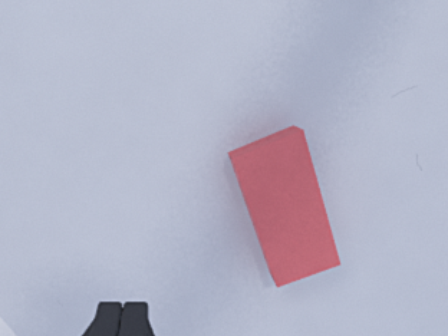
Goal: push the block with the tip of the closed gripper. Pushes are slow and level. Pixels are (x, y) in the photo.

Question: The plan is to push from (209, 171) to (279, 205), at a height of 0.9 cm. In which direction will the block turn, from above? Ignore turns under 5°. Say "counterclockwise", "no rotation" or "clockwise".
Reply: clockwise
